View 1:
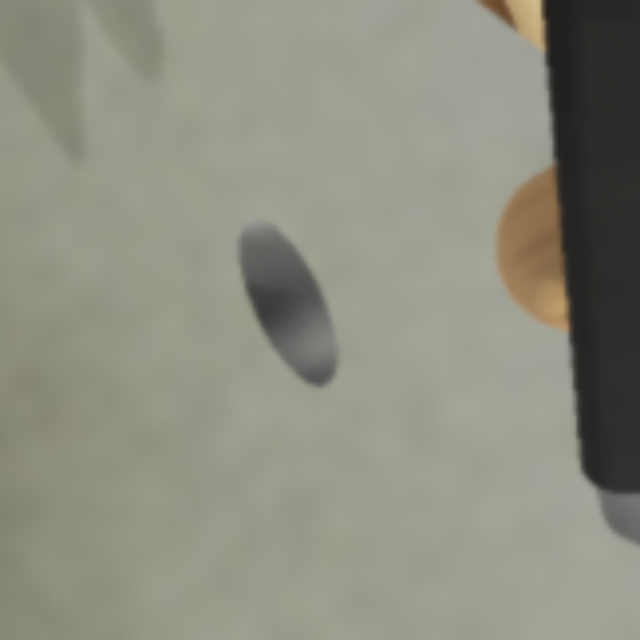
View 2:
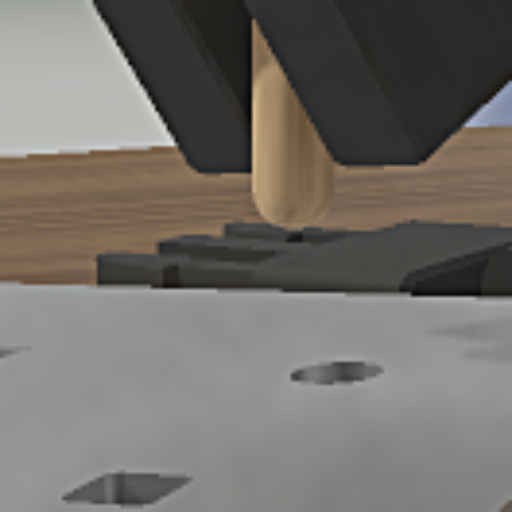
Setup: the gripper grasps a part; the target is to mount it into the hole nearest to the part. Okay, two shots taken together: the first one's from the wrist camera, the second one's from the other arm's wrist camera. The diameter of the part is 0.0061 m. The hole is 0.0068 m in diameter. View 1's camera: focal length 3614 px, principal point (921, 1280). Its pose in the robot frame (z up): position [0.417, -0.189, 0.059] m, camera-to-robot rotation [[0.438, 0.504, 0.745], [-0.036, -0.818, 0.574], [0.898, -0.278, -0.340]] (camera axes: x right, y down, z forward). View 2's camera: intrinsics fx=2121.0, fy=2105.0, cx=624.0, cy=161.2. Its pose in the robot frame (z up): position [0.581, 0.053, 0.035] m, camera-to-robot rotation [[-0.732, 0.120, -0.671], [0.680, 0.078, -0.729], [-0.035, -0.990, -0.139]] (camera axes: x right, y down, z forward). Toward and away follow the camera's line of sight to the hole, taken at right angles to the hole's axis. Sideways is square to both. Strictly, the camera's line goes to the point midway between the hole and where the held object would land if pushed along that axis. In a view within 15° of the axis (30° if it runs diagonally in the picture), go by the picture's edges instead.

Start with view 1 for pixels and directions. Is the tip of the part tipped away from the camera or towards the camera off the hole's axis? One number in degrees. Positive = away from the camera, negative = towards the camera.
4
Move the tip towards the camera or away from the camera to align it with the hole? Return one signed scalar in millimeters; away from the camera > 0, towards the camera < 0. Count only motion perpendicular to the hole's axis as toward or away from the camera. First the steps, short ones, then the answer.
View 1: tip at (511, 282), hole at (289, 303)
View 2: tip at (293, 228), hole at (337, 372)
Let g be the gap along the axis, d the offset away from view 1's camera, and s the offset downward in view 1
s ≈ 2.6 mm
In view 1 it looks 8.0 mm out along the axis: 0.92 g + 0.4 d = 8.0
In view 2 it looks 11.0 mm out along the axis: 0.97 g - 0.23 d = 11.0
Solving: g = 10.4 mm, d = -3.9 mm
=> 3.9
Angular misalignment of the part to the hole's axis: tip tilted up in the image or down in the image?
Down
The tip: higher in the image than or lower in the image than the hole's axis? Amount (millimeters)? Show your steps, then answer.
Tip at (511, 282), hole at (289, 303)
Gap along the axis ≈ 10.4 mm
Pushed straight in, it lands at (280, 381)
Its miss has a component of 68.6 px down in the image
Scale that way ≈ 26.73 px/mm
Offset = 68.6 / 26.73 = 2.6 mm
=> Lower, 2.6 mm
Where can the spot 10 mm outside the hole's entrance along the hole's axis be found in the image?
(506, 207)
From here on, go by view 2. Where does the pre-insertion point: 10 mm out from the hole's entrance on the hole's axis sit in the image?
(329, 240)
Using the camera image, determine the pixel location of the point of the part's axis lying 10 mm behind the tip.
(293, 95)
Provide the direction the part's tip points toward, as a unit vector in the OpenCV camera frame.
[-0.01, 1.00, 0.06]
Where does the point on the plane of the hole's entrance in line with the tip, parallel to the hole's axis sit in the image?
(301, 363)
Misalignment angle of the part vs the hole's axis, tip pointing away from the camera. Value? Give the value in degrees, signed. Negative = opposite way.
-4
